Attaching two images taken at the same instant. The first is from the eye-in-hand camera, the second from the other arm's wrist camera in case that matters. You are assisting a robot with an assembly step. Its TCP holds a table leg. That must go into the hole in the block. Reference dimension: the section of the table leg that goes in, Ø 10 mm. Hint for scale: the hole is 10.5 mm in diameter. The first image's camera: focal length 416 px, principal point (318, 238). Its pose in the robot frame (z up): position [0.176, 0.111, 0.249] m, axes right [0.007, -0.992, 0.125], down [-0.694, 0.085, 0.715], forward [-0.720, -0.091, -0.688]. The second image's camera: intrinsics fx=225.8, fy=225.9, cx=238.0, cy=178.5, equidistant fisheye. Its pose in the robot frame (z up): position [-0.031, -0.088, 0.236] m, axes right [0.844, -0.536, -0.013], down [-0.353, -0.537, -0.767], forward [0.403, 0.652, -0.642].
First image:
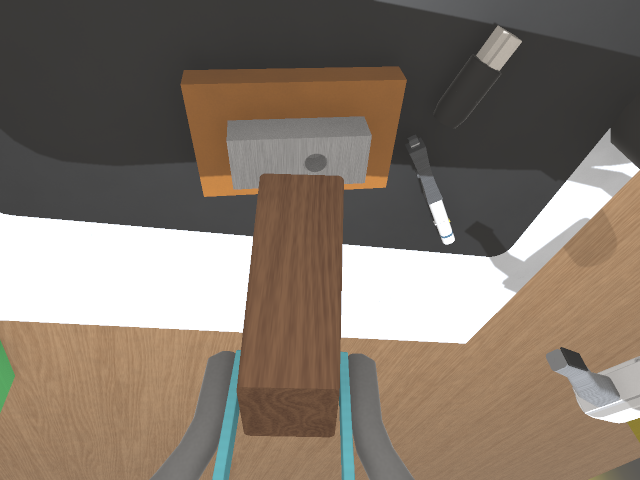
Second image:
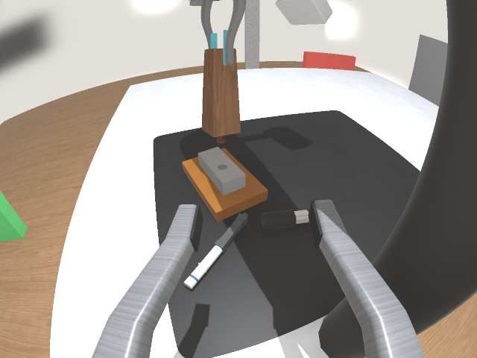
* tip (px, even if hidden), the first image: (302, 192)
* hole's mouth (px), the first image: (316, 164)
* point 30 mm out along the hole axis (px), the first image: (324, 205)
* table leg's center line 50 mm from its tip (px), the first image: (297, 276)
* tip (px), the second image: (221, 141)
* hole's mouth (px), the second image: (222, 166)
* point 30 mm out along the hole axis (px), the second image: (220, 143)
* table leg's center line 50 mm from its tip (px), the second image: (220, 95)
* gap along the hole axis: 26.0 mm
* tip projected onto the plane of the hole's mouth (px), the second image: (222, 161)
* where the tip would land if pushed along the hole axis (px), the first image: (297, 156)

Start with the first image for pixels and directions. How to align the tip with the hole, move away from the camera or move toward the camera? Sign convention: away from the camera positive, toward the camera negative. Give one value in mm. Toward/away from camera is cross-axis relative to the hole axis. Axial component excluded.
6.1

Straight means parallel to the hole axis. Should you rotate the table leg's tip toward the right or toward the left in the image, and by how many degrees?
Toward the left, 7°

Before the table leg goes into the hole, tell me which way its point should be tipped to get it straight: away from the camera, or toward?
Toward

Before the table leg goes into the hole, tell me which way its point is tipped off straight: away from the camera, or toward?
Away

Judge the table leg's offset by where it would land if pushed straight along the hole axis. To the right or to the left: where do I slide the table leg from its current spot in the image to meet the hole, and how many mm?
To the right, 8.0 mm

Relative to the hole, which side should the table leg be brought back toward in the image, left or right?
Right

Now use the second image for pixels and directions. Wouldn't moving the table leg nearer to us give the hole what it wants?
Yes

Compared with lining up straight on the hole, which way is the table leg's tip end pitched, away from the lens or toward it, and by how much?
Toward the lens, 10°

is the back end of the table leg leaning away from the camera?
yes
